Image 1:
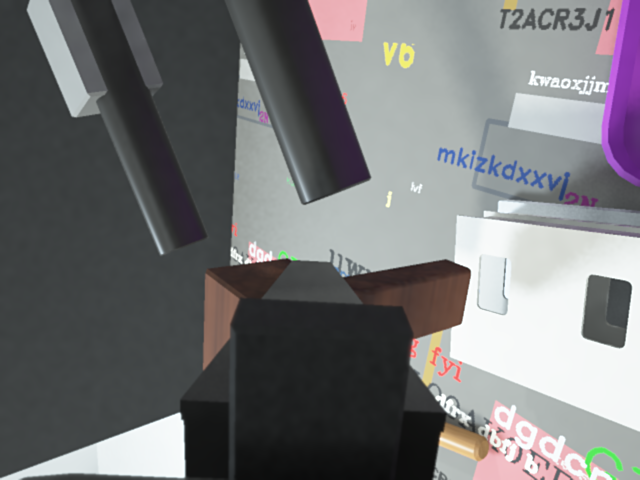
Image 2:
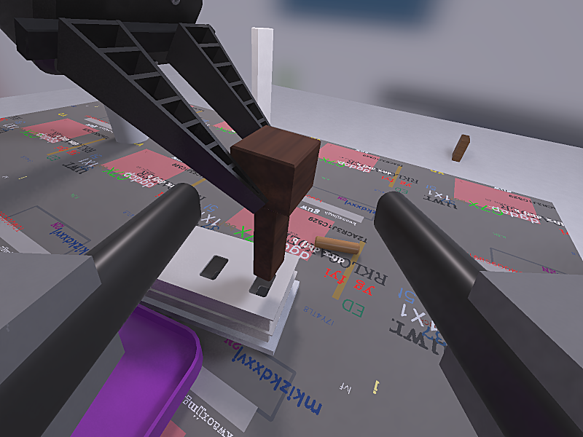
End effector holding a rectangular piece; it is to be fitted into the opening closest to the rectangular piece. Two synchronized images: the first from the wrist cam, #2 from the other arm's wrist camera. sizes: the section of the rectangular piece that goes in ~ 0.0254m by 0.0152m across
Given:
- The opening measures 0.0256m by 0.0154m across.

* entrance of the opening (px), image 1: (493, 284)
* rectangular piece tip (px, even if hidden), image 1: (453, 291)
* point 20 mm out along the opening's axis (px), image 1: (465, 293)
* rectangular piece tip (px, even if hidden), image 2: (269, 267)
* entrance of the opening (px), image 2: (262, 282)
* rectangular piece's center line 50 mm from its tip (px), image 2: (272, 218)
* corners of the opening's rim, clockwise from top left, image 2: (260, 269), (276, 274), (265, 298), (247, 292)
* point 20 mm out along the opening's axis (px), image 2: (263, 266)
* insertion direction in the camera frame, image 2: [-0.08, 0.79, 0.60]
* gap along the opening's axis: 21.8 mm
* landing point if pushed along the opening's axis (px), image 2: (268, 284)
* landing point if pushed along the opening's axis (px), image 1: (483, 282)

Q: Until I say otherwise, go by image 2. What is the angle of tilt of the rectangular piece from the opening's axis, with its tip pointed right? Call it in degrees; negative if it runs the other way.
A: -1

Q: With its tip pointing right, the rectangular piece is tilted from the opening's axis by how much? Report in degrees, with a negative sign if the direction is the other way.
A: -1

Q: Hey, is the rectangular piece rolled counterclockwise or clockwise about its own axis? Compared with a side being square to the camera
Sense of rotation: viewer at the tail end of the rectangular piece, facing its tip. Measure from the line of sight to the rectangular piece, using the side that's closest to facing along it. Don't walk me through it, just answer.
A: clockwise

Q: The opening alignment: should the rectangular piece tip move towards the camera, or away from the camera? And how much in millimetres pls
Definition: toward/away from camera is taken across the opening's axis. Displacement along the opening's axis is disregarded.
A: away, 1.7 mm

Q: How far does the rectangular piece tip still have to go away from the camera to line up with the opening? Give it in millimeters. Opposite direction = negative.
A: 1.7

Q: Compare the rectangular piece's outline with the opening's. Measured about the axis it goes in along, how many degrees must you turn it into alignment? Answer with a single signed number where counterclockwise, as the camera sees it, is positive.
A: +7 degrees

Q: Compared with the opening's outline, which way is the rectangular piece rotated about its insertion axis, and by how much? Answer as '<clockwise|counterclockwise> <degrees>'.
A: clockwise 7

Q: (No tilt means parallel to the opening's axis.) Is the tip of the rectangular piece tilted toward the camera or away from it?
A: away

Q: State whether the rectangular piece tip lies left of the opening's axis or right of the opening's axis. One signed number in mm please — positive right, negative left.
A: 4.5

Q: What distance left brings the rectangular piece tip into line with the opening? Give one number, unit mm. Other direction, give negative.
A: 4.5
